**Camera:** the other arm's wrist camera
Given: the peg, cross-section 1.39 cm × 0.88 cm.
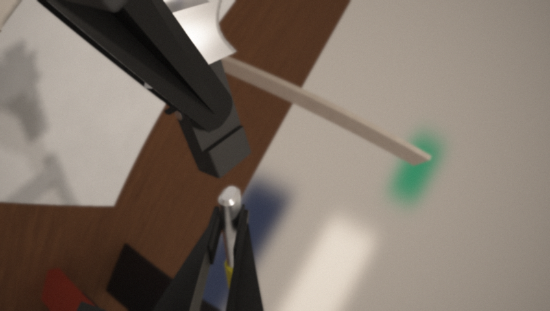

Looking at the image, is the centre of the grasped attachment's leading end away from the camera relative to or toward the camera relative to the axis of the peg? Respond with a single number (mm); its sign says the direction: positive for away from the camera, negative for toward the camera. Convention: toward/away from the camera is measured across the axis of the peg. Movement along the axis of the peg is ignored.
-1.7

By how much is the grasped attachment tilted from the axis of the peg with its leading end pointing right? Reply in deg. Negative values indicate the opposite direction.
15

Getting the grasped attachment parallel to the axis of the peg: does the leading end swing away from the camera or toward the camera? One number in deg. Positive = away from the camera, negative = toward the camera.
9

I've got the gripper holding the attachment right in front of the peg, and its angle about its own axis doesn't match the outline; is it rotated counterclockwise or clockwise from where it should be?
It's rotated 20° clockwise from where it should be.

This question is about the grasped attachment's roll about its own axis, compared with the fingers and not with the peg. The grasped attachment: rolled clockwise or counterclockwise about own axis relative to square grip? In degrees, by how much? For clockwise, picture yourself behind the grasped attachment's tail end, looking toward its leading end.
1° counterclockwise

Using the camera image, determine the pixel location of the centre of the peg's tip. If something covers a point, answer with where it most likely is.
(229, 193)

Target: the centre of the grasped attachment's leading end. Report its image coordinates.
(225, 161)

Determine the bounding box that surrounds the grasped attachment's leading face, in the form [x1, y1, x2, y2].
[198, 146, 252, 179]

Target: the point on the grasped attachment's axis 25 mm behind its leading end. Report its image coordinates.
(205, 109)

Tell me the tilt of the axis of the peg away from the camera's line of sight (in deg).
44

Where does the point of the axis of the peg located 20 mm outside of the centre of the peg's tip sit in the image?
(227, 161)

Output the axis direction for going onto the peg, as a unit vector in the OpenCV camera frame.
[-0.06, 0.78, 0.62]

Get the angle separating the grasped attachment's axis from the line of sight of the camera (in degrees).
60

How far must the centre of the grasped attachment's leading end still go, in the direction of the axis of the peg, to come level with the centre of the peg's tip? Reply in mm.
21.4 mm

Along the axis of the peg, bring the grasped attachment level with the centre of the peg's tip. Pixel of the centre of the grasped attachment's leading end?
(227, 195)
